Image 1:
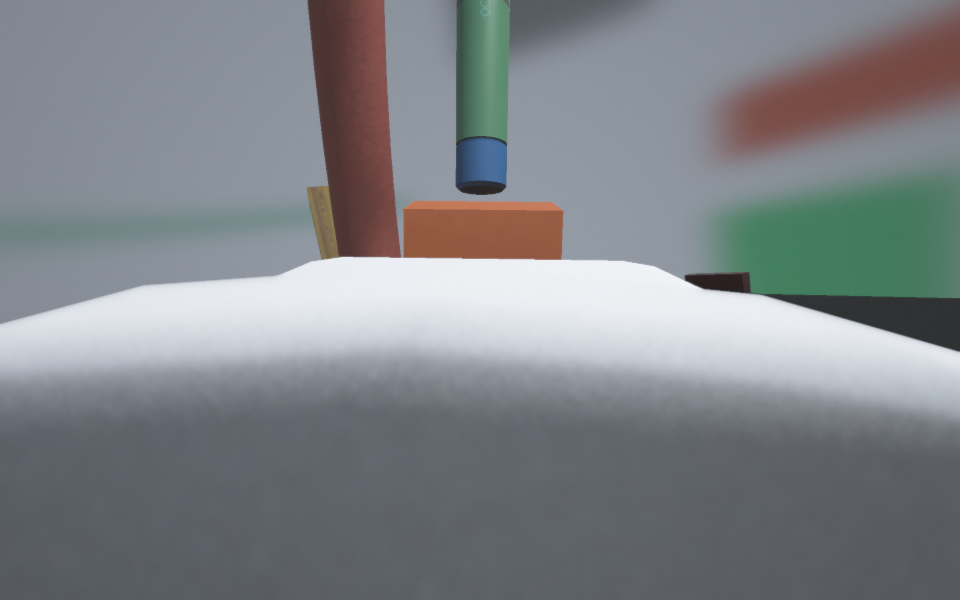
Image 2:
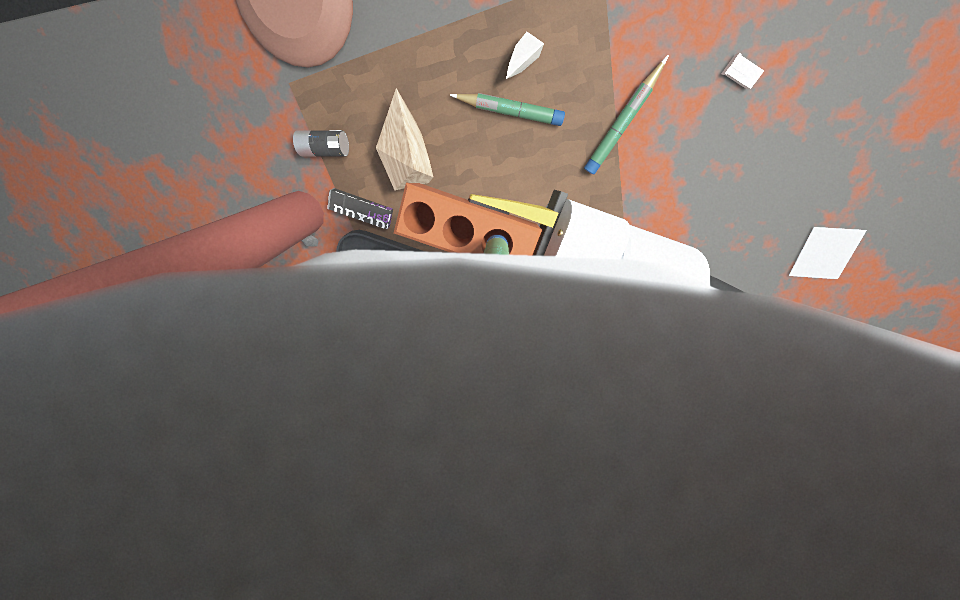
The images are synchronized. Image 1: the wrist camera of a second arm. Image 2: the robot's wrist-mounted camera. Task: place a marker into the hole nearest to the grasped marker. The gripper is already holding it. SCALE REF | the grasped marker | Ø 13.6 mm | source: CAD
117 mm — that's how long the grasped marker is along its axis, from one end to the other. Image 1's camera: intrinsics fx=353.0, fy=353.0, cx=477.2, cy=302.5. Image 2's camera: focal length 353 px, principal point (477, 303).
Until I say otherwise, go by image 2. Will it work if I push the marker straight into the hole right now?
Yes. It's lined up and straight, so push it straight in.
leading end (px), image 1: (480, 190)
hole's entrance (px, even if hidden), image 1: (478, 216)
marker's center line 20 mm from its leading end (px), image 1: (481, 112)
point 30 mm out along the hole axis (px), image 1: (480, 99)
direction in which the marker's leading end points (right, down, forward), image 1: [-0.01, 0.99, 0.10]
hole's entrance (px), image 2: (497, 244)
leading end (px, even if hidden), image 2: (496, 245)
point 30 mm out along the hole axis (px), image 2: (496, 253)
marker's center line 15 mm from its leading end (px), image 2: (496, 250)
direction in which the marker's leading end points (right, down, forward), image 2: [0.06, -0.32, 0.94]
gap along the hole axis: 6.8 mm
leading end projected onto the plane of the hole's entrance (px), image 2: (497, 243)
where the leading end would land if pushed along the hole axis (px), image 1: (480, 216)
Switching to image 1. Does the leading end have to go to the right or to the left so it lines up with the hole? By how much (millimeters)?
0.5 mm left
